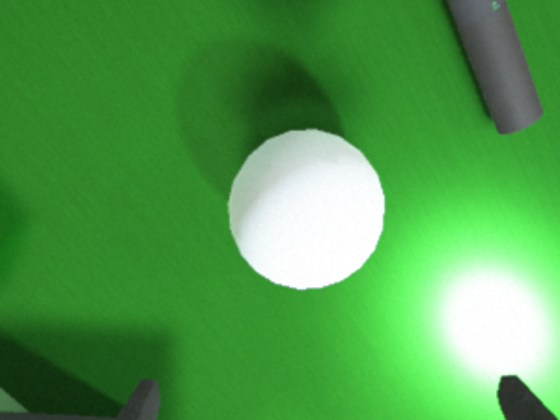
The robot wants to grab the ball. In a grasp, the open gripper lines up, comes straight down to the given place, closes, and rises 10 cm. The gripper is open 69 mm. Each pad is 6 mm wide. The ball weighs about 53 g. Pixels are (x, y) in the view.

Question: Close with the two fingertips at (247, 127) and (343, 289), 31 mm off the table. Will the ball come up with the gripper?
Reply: Yes.
